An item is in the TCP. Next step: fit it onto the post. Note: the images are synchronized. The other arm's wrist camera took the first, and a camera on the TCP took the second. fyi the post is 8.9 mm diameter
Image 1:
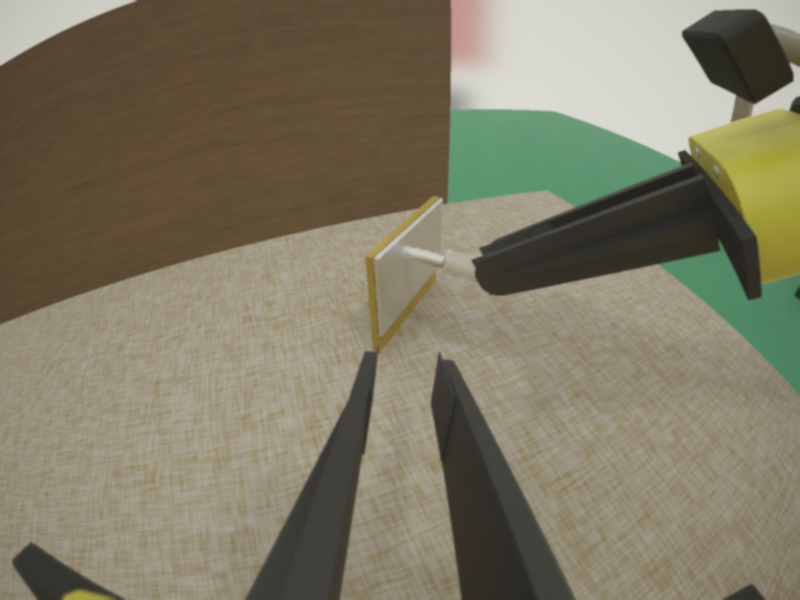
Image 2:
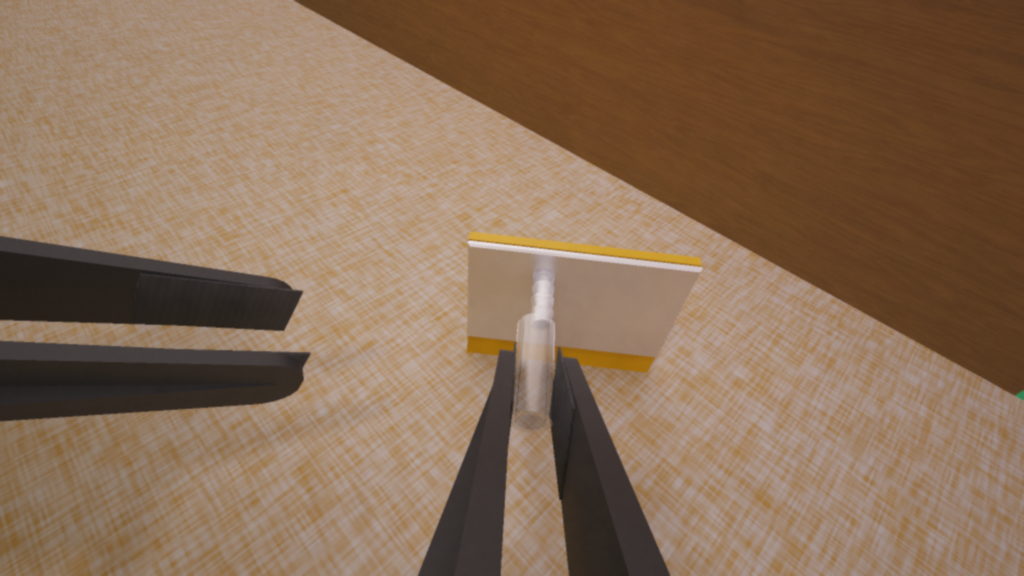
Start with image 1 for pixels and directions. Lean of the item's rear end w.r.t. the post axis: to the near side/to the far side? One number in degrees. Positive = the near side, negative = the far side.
0

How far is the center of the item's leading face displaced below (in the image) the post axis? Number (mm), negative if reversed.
-1.0

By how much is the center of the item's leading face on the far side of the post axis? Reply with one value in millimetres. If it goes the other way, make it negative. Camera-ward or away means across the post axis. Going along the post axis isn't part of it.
-3.2

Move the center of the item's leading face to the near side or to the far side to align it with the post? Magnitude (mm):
Far side, 3.2 mm
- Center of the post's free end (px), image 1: [444, 262]
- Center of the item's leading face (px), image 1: [446, 261]
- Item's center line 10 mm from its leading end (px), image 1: [462, 265]
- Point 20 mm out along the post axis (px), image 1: [476, 271]
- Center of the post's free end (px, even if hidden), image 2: [541, 325]
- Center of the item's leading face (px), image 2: [536, 324]
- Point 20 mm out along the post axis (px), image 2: [539, 370]
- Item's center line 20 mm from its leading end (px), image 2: [533, 371]
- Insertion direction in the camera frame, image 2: [0.08, -0.71, 0.70]
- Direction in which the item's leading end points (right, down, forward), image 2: [0.08, -0.71, 0.69]
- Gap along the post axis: 2.2 mm
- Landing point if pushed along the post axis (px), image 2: [536, 320]
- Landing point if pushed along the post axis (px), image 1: [442, 260]
